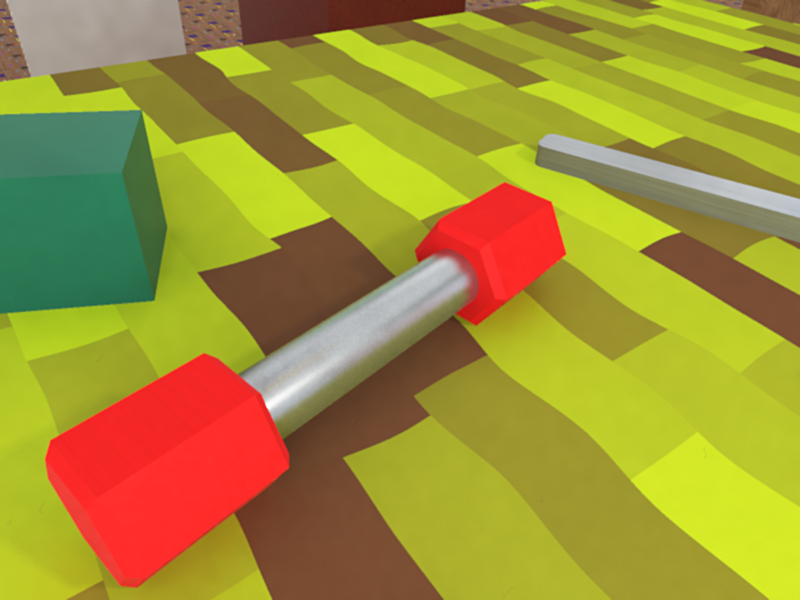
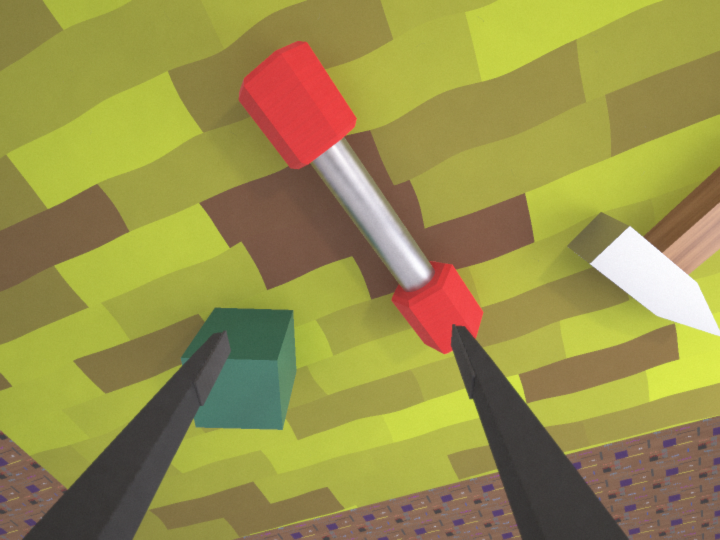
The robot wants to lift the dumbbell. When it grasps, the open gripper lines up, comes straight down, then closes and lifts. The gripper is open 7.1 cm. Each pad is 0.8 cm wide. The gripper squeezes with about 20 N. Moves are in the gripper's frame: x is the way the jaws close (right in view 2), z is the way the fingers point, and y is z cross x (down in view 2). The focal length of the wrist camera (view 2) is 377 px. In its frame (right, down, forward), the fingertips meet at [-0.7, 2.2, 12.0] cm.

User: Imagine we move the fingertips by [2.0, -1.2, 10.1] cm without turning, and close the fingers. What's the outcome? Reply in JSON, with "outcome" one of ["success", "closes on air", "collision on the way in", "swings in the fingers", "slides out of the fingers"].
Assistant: {"outcome": "closes on air"}

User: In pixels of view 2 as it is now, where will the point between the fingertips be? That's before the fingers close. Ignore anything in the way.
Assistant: [385, 208]

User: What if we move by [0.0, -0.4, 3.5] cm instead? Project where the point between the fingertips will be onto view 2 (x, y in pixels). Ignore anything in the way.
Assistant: [343, 278]

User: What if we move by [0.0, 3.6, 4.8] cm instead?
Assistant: [350, 339]

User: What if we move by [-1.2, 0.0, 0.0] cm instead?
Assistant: [302, 338]

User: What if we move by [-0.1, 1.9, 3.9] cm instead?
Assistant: [344, 320]

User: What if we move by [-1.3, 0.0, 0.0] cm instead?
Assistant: [298, 338]

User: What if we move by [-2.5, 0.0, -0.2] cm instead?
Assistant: [258, 343]

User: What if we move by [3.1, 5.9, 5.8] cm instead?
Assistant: [412, 364]

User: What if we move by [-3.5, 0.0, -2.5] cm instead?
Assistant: [198, 399]
